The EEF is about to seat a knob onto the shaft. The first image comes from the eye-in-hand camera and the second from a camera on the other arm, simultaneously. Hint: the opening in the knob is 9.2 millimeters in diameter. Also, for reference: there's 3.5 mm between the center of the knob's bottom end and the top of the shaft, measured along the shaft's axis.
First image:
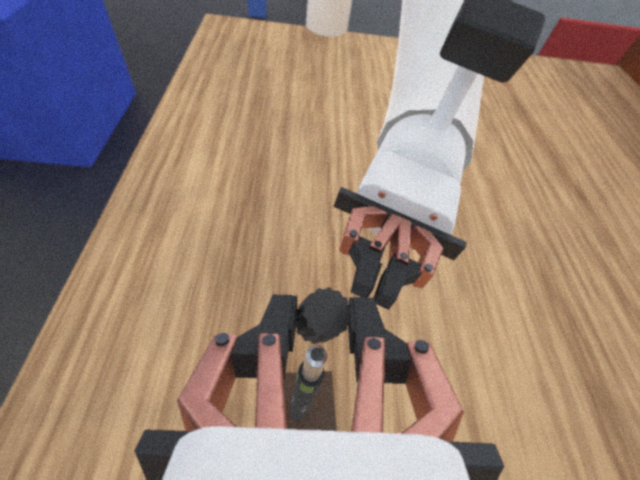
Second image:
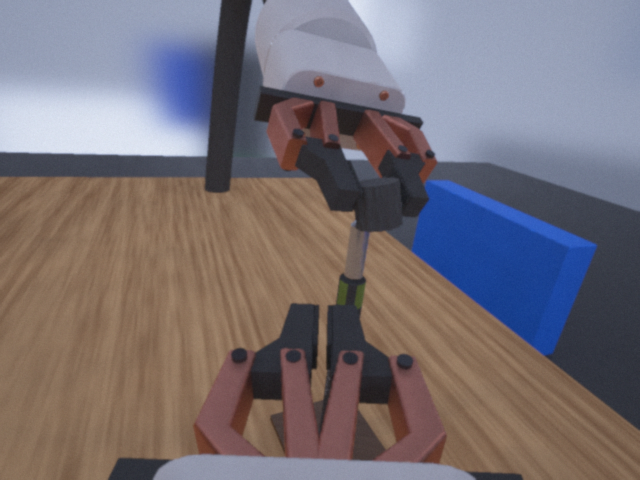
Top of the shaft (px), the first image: (317, 354)
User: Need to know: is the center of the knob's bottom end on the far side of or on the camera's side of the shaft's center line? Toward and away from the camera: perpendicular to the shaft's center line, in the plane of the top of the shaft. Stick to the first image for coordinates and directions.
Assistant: Far side
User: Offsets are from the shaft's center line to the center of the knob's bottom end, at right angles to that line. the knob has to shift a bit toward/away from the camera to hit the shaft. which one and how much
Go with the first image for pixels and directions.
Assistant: toward, 12.3 mm
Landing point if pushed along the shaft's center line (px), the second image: (377, 233)
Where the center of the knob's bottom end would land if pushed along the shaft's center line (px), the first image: (314, 323)
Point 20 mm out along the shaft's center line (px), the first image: (322, 337)
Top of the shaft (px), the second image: (361, 222)
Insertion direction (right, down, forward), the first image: [-0.11, 0.58, 0.81]
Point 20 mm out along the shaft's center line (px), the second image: (367, 177)
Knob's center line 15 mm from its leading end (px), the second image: (375, 189)
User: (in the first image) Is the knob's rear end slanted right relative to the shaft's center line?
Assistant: Yes
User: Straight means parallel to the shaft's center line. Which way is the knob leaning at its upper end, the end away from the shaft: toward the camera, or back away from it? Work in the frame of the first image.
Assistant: Toward the camera
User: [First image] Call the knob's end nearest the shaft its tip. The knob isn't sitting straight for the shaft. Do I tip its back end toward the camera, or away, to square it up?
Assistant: Away
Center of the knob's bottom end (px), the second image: (379, 225)
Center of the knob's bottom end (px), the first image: (315, 320)
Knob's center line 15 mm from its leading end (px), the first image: (325, 313)
